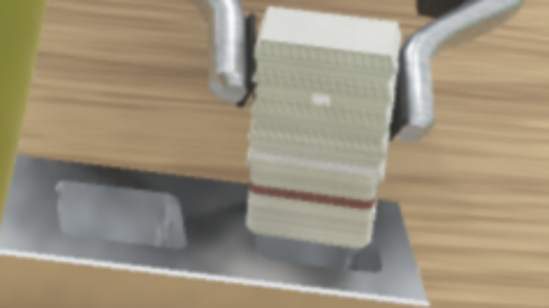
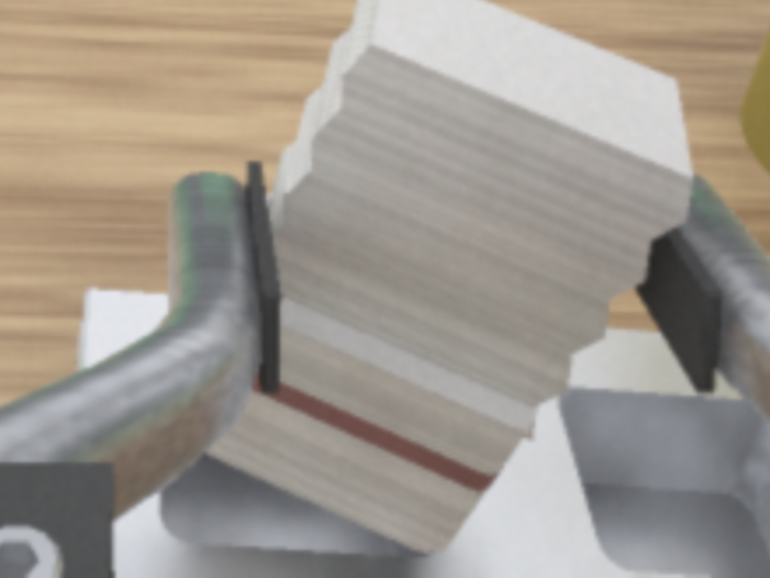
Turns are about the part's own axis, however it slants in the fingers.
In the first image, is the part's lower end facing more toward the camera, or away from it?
Away
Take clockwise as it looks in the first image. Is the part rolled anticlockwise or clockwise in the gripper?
Clockwise
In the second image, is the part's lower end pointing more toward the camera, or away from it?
Away
